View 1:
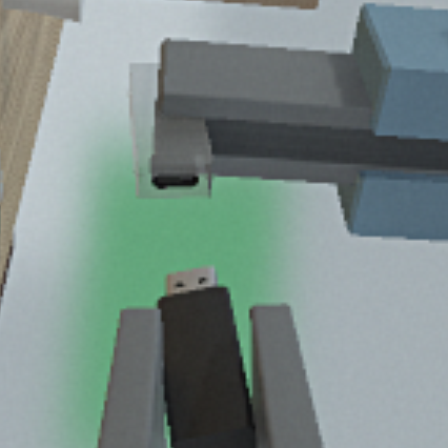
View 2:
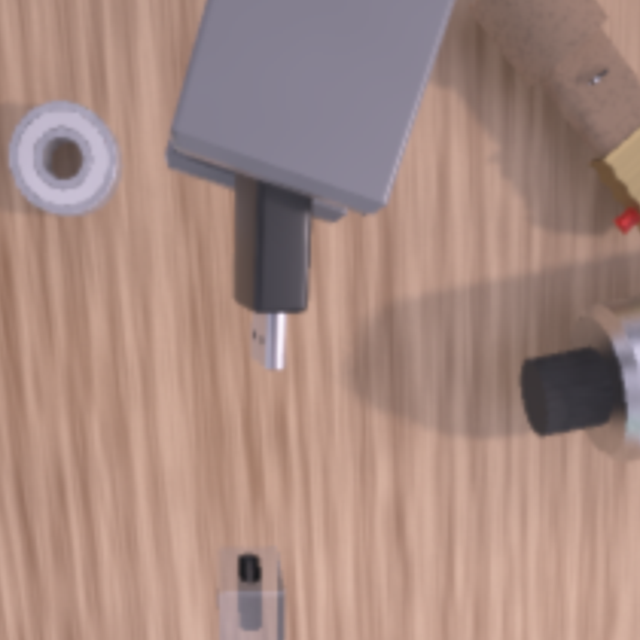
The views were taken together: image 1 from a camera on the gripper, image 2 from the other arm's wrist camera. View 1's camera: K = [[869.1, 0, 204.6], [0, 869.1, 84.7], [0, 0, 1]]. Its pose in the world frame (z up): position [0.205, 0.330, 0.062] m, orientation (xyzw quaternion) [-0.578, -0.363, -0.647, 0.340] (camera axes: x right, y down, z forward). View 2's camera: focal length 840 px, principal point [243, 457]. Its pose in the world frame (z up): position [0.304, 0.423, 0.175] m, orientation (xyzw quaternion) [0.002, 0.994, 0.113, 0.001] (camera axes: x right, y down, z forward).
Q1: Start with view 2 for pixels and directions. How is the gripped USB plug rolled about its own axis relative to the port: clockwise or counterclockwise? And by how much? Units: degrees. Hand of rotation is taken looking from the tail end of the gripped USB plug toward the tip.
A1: counterclockwise, 12 degrees

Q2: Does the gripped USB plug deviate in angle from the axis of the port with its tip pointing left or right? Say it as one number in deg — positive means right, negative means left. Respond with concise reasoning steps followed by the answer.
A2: Tip at [267, 364]
20 mm back along its center line: [272, 194]
If it were straight, that would be at [267, 194]
The difference has a component of 5.1 px right
At about 8.64 px/mm, that's 5.1 / 8.64 = 0.6 mm
Its tail end leans asin(0.6 / 20) = 2° that way, so its tip points left
=> -2

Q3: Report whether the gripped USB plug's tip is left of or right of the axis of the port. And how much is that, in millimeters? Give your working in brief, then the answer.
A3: Tip at [267, 364], port at [249, 567]
Gap along the axis ≈ 27.6 mm
Pushed straight in, it lands at [267, 566]
Its miss has a component of 17.5 px right
Scale that way ≈ 7.48 px/mm
Offset = 17.5 / 7.48 = 2.3 mm
=> right, 2.3 mm
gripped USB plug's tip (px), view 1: [190, 274]
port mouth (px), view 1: [175, 181]
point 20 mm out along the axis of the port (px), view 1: [185, 253]
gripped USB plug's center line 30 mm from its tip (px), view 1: [212, 429]
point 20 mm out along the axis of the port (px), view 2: [248, 423]
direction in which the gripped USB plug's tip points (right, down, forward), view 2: [-0.02, 0.95, 0.31]
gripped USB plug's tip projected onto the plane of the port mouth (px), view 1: [175, 171]

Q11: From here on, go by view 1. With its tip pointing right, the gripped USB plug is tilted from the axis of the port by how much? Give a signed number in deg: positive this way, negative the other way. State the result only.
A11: 0
